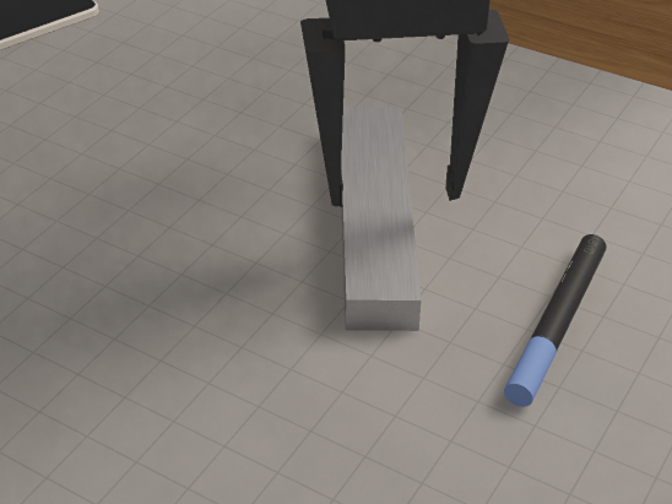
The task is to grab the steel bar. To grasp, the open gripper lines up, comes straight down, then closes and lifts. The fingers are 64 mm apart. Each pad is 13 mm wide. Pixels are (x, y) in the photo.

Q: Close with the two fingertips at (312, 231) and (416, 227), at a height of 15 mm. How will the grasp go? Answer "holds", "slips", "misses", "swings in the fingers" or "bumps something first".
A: swings in the fingers
